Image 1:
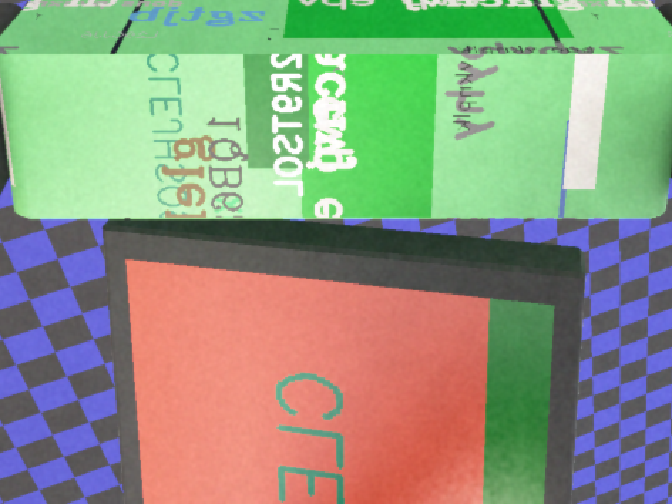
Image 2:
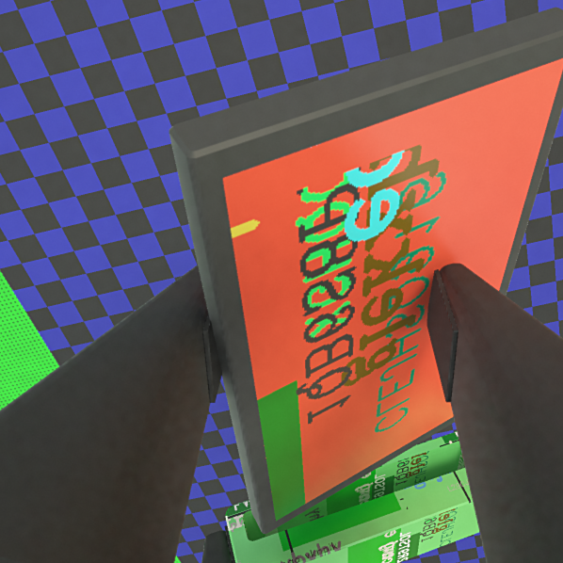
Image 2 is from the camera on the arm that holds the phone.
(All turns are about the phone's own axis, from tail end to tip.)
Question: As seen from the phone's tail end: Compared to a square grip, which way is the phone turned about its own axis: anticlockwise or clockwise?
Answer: anticlockwise

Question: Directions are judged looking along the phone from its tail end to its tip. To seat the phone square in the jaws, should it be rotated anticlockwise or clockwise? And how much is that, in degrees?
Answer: 30.8 degrees clockwise

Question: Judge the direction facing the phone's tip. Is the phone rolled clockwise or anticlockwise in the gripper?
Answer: clockwise
